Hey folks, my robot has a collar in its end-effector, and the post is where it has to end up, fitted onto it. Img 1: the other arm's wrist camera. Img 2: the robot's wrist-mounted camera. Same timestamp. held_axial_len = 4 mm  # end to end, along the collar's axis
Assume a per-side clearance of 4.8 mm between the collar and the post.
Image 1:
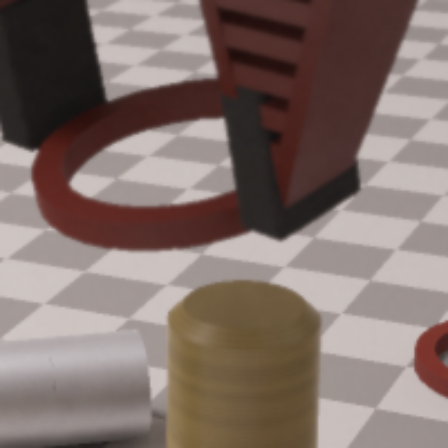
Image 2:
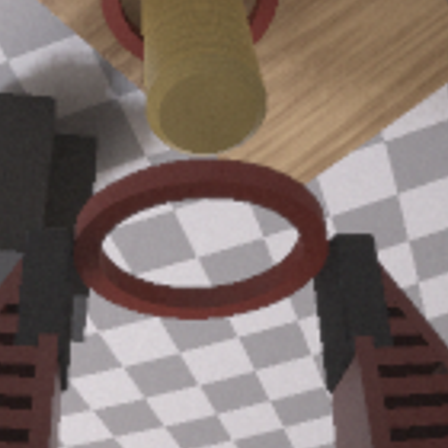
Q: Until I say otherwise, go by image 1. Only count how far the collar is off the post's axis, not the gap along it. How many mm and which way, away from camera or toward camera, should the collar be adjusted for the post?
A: 4.7 mm away from the camera.
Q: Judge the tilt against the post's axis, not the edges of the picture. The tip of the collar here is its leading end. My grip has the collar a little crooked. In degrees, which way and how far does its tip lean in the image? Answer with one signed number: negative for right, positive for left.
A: -9°
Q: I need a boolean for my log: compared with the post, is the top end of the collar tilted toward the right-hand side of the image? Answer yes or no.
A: no
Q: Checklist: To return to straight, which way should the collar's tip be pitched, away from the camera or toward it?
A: The tip should be pitched 9° toward the camera.
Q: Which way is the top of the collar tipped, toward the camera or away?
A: toward
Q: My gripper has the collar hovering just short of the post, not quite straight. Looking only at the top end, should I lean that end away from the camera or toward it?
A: Away from the camera.
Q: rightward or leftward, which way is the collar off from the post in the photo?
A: leftward
